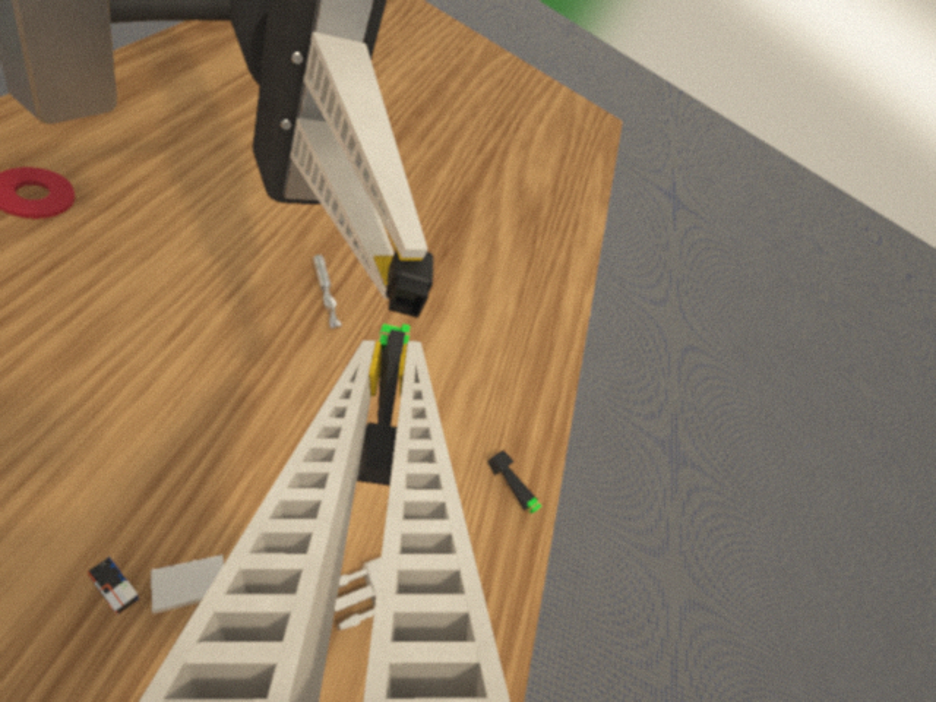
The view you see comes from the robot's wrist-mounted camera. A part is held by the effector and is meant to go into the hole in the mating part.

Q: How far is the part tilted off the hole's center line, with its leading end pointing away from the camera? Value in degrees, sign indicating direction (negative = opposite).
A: -7

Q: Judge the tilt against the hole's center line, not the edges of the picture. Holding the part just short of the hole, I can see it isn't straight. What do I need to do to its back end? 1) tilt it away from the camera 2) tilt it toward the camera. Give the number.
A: 2

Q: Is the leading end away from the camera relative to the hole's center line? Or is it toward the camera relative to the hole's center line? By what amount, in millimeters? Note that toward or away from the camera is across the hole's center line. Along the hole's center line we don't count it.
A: 1 mm away
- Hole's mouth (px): (407, 303)
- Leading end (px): (394, 329)
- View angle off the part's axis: 55 degrees
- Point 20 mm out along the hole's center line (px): (404, 345)
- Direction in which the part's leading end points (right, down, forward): [0.02, -0.83, 0.56]
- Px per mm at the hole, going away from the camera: 1.9
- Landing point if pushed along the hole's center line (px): (396, 304)
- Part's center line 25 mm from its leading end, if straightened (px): (388, 386)
